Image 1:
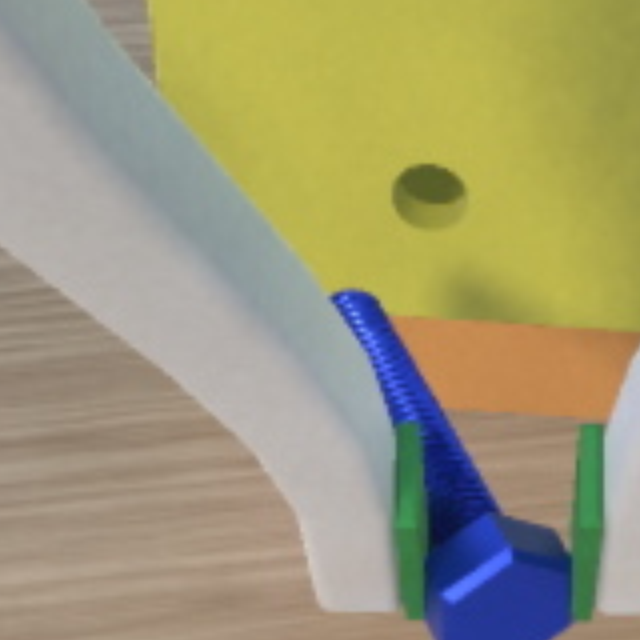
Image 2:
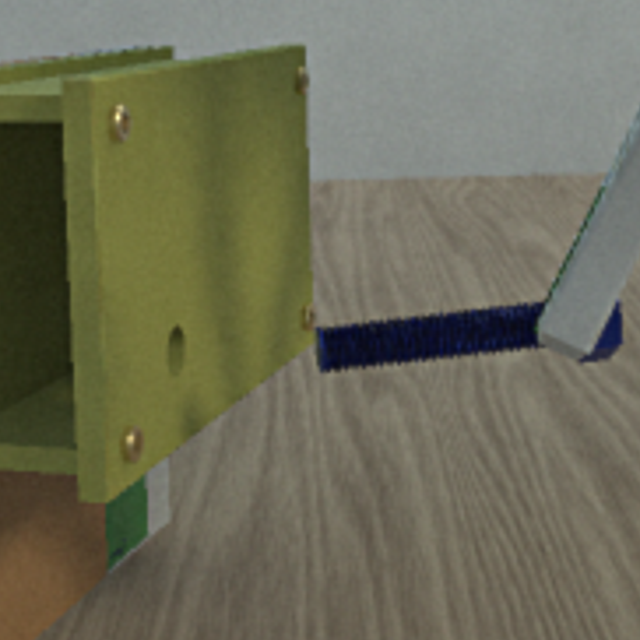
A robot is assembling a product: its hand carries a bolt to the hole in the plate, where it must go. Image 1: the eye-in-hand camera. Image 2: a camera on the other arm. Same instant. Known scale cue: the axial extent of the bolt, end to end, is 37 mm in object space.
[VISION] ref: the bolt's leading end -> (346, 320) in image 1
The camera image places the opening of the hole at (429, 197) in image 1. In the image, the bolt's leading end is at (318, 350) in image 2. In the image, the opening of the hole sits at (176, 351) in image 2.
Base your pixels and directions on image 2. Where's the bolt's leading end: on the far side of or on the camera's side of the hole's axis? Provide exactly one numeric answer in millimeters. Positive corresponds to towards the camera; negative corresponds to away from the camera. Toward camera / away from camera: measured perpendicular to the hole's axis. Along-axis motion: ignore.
4.5
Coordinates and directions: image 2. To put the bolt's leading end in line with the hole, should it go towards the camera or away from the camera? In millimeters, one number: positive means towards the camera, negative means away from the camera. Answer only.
-4.5
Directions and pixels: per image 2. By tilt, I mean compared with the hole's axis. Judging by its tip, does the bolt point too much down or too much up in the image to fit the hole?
down
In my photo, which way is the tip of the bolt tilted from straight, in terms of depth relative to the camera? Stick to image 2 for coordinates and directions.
Toward the camera
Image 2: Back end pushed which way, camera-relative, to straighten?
Toward the camera.
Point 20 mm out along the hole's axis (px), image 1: (400, 344)
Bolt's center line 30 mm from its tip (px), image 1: (477, 554)
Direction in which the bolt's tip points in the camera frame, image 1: [-0.35, -0.67, 0.65]
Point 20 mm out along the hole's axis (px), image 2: (328, 358)
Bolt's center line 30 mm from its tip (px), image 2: (558, 322)
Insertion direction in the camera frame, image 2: [-0.95, 0.00, 0.30]
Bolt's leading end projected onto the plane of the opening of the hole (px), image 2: (163, 344)
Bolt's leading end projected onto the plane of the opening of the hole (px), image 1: (379, 175)
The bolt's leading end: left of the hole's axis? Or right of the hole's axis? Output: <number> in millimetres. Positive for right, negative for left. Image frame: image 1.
-4.5
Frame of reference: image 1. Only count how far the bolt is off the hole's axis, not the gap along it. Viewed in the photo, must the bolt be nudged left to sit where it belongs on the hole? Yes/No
No
